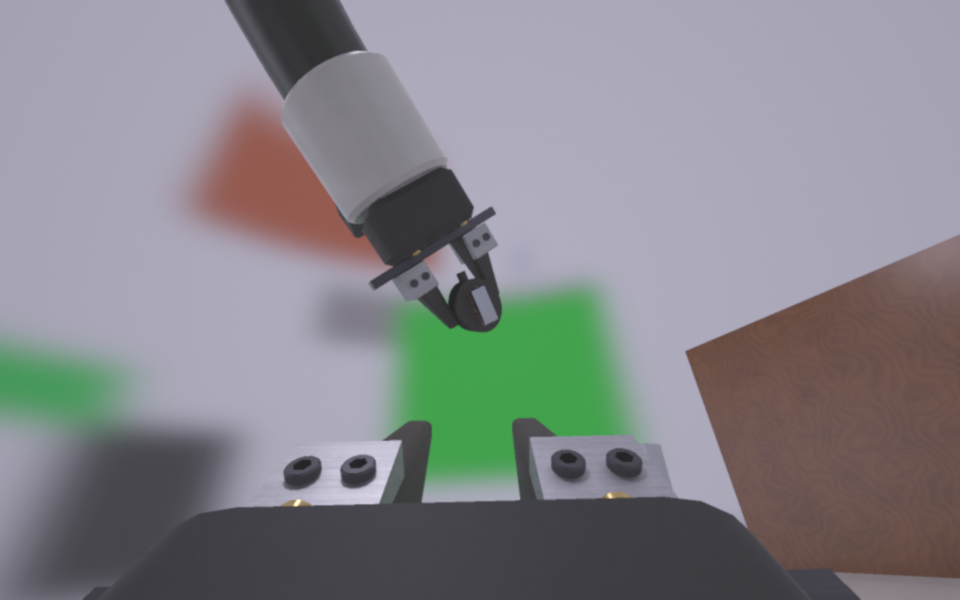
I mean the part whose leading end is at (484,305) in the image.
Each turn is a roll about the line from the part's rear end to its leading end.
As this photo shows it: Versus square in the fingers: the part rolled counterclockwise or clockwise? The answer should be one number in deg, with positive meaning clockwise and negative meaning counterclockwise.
9
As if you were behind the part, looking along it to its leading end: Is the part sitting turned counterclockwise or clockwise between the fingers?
counterclockwise
